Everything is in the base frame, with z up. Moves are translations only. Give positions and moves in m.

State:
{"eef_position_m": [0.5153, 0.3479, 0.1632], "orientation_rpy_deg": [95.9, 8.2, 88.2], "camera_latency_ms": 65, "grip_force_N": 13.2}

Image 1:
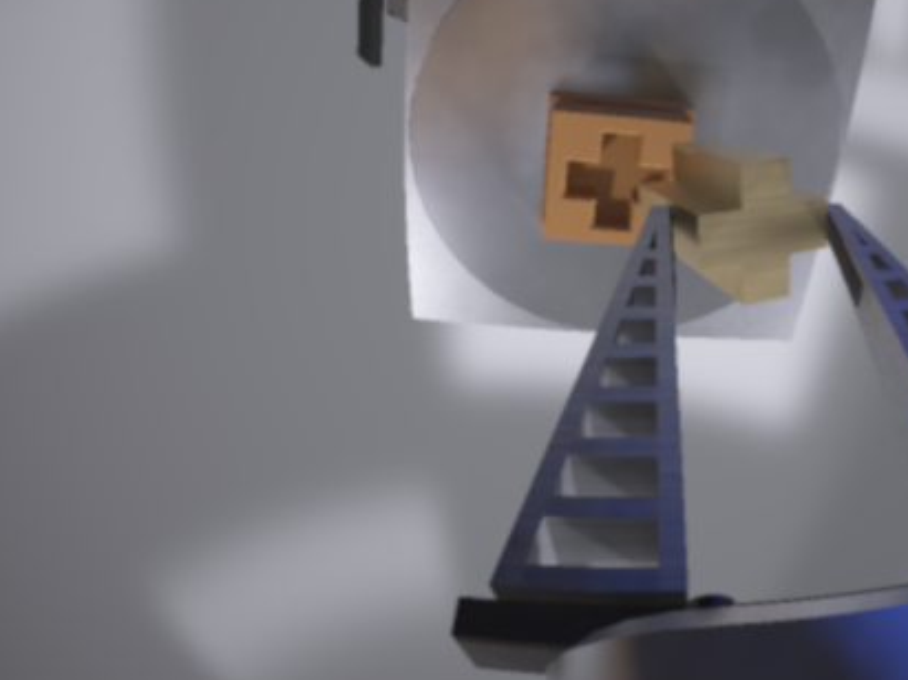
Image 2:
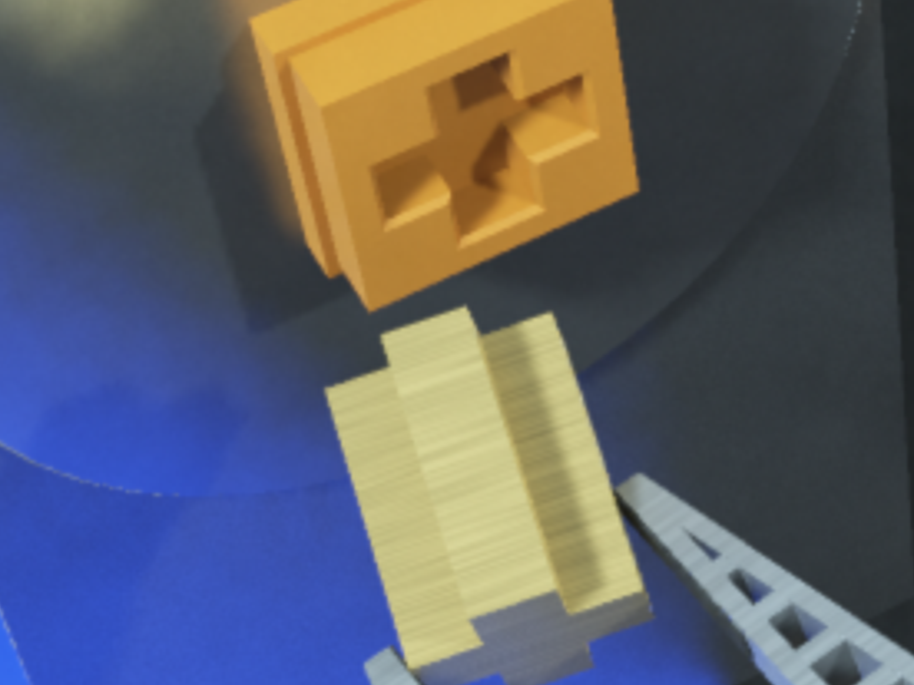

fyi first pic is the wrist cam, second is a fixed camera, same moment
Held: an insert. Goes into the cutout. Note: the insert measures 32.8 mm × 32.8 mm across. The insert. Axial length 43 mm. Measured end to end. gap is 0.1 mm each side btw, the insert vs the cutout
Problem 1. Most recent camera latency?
65 ms
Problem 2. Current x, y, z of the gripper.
[0.5153, 0.3479, 0.1632]
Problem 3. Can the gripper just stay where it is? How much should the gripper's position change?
[0.0000, 0.0000, 0.0000]
